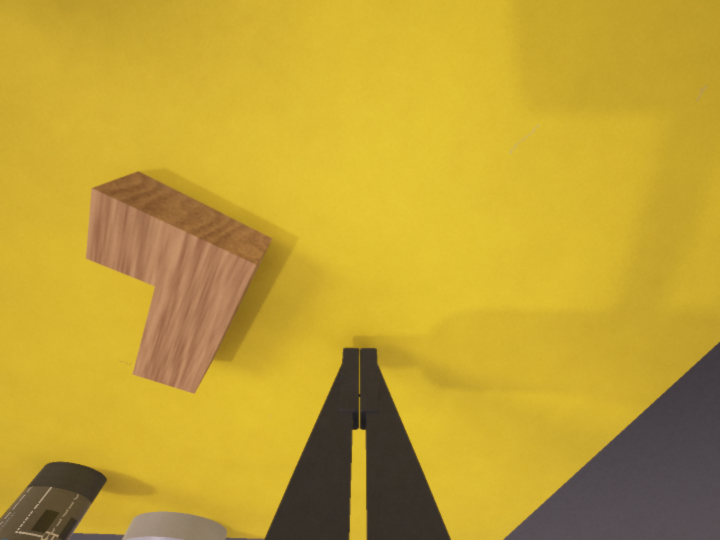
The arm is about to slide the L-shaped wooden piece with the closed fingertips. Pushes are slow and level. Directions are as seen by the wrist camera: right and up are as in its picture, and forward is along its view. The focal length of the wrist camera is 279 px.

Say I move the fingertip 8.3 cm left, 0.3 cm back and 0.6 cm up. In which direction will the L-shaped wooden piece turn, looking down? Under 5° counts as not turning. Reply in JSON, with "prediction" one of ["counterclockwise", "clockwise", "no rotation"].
{"prediction": "clockwise"}
